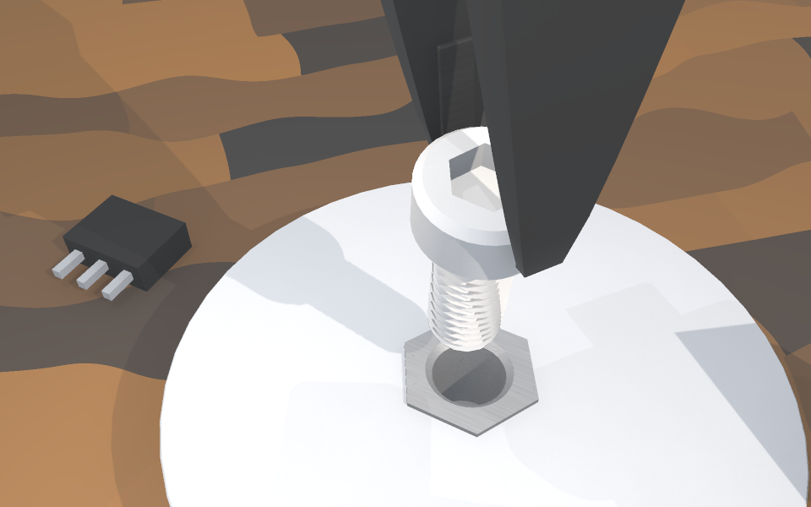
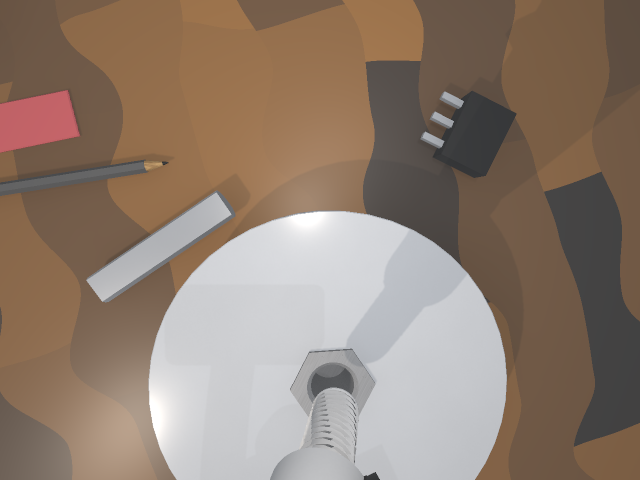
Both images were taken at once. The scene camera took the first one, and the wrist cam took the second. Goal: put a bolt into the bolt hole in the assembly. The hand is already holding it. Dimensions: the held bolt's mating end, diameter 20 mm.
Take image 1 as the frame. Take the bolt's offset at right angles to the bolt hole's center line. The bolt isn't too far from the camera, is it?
No, it isn't.

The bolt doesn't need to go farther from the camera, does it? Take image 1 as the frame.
Yes, it does.

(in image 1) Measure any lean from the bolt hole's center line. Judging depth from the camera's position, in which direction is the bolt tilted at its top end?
Toward the camera's position

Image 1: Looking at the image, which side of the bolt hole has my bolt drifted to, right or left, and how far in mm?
Left, 3 mm

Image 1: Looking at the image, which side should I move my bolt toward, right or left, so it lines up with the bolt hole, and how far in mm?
Right, 3 mm

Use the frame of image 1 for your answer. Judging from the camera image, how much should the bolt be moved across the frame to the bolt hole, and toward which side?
3 mm toward the right

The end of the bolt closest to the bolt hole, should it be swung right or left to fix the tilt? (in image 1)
It should be swung right.

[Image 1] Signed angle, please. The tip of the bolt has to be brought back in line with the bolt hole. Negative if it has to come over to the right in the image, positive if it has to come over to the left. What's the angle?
-2°

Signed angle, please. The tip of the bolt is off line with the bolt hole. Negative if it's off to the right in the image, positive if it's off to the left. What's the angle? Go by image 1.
2°
